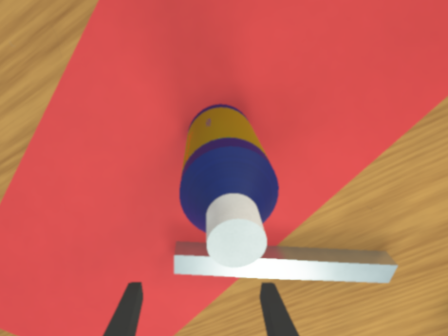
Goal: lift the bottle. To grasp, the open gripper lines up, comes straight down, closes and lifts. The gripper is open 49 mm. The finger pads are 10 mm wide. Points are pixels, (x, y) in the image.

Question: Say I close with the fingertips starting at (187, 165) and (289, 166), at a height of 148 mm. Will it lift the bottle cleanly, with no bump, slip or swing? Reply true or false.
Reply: false
